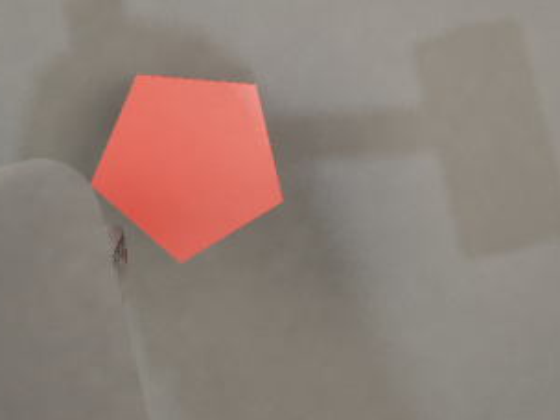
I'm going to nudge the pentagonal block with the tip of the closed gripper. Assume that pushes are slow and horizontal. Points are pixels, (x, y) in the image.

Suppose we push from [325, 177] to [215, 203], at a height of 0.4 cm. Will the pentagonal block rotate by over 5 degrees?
Yes
